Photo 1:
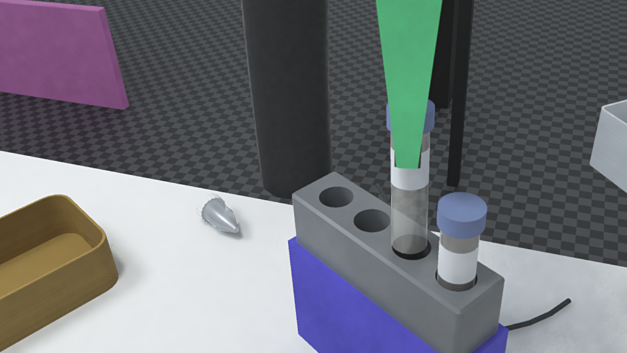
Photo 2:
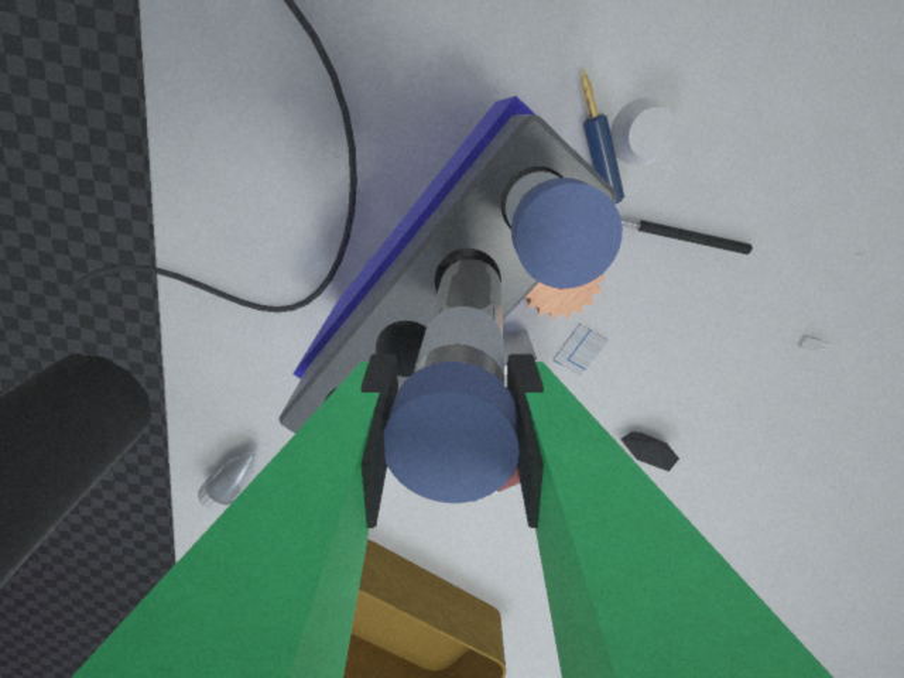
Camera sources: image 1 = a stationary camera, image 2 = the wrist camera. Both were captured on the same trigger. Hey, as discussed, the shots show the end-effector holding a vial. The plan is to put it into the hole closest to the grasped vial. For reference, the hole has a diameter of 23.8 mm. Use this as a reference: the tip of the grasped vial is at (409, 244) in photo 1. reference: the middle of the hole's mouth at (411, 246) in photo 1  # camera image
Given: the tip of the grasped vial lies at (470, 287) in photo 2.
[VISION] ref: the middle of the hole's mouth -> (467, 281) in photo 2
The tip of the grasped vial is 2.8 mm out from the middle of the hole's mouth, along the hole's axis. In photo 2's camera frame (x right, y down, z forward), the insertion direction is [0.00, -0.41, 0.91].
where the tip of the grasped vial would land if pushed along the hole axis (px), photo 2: (470, 285)
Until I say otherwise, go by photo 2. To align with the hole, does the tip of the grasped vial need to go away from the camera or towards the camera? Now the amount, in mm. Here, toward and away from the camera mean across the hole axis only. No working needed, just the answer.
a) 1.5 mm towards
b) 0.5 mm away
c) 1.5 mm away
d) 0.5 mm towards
a
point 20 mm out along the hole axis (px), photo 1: (412, 221)
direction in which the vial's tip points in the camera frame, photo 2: [0.08, -0.42, 0.90]
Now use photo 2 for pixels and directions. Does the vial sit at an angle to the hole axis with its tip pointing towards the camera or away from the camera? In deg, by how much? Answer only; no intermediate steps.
1° towards
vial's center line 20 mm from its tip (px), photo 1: (409, 216)
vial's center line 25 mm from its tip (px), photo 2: (467, 314)
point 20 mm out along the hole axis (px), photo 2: (469, 300)
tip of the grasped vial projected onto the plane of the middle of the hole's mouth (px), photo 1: (409, 247)
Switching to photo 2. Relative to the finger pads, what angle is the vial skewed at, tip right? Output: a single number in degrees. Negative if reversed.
4
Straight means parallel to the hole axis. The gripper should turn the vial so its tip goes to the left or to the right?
So the tip goes to the left.
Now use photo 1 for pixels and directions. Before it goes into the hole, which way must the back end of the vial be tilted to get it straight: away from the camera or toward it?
The back end must be tilted 4° toward the camera.
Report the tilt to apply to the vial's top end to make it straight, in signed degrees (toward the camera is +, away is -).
+4°
